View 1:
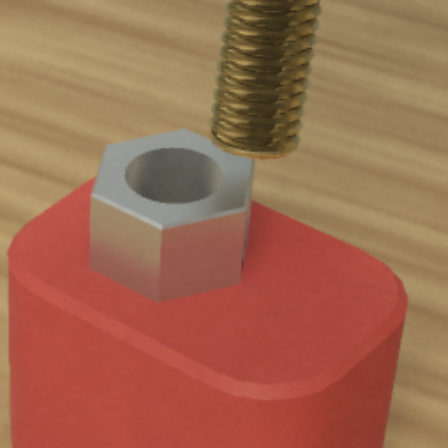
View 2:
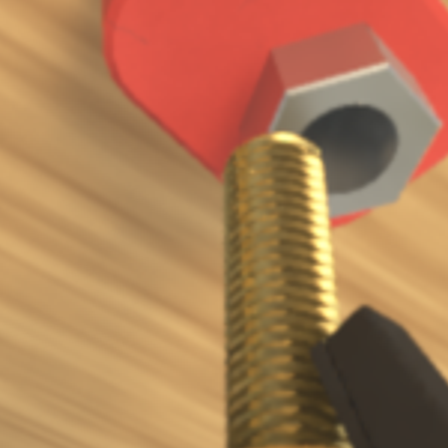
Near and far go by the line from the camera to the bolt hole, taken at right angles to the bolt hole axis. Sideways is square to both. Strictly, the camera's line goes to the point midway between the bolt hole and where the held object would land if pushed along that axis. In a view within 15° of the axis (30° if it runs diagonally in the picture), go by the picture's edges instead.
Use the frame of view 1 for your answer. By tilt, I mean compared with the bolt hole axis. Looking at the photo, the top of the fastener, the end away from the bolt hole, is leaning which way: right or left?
right

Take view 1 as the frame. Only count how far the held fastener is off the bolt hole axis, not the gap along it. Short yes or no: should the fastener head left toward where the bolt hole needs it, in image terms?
Yes

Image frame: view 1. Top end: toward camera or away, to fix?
toward
